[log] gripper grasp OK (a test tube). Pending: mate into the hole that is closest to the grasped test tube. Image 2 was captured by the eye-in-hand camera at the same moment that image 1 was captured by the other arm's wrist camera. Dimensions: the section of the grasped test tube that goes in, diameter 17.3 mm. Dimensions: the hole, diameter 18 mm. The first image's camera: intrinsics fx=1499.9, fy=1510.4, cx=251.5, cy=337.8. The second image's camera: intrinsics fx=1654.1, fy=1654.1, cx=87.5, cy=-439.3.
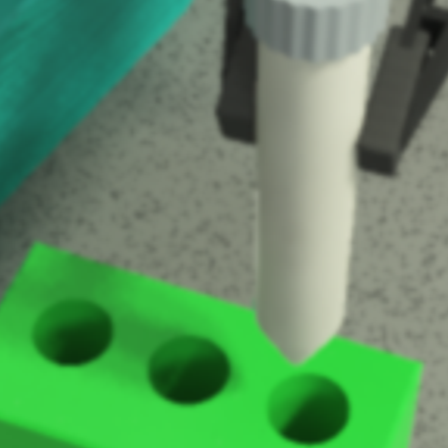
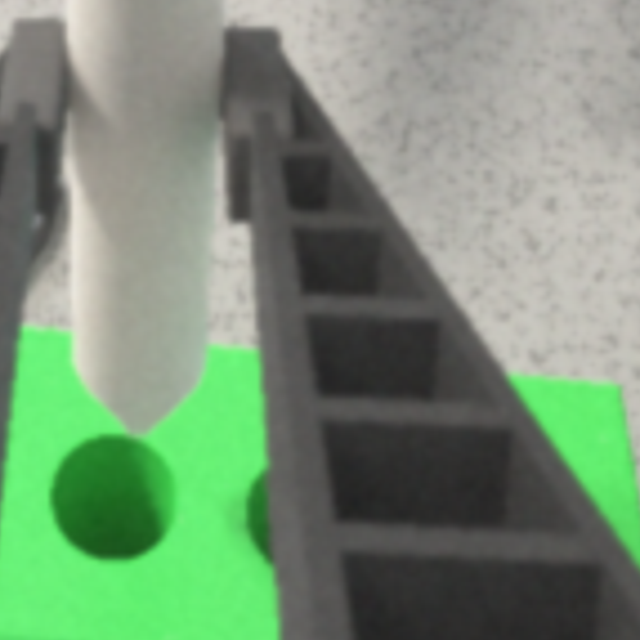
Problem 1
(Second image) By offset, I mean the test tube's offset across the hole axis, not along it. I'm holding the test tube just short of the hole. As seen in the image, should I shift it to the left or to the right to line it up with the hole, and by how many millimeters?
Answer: To the left, 3.3 mm
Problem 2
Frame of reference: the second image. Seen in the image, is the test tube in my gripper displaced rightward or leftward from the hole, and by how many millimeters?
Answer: Rightward, 3.3 mm
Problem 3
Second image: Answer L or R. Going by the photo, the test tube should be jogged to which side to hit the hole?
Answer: L
